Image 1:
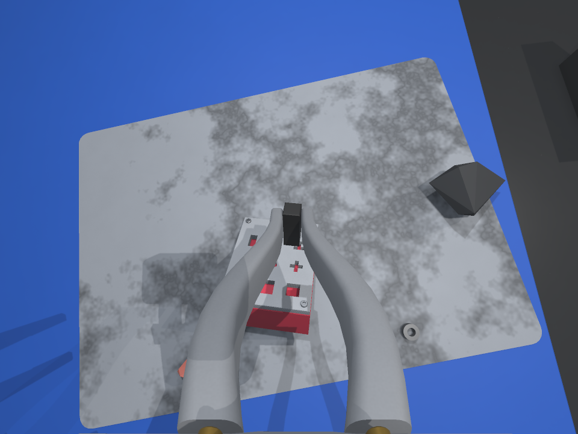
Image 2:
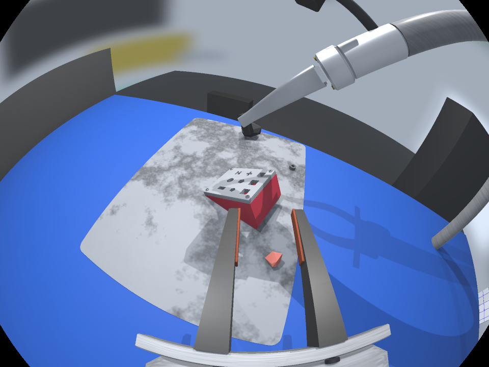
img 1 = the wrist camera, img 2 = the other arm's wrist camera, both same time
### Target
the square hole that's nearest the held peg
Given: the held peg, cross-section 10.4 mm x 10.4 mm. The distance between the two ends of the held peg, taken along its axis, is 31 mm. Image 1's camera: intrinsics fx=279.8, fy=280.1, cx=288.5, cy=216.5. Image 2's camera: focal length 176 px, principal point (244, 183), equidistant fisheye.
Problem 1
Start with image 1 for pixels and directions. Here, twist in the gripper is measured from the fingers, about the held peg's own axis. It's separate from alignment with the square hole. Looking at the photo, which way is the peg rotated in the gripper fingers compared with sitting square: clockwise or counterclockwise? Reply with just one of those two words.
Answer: clockwise
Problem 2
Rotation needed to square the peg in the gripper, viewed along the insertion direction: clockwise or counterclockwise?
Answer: Counterclockwise
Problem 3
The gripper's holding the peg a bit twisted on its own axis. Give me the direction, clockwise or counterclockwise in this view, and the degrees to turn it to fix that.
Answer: Counterclockwise, 8°
